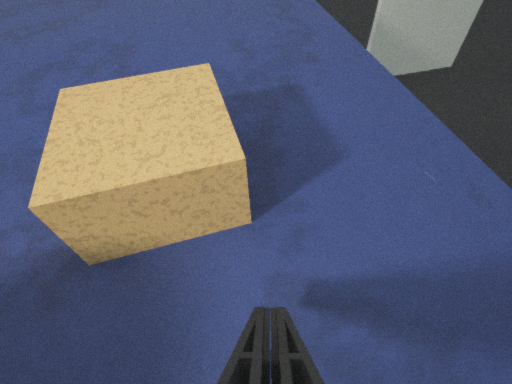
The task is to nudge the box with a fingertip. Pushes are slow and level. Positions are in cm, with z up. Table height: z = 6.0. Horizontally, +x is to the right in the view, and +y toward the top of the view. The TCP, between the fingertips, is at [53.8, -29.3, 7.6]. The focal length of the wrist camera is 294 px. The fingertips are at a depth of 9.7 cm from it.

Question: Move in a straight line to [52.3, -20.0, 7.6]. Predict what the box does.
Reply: It slides, and turns counterclockwise by about 40° (seen from above).
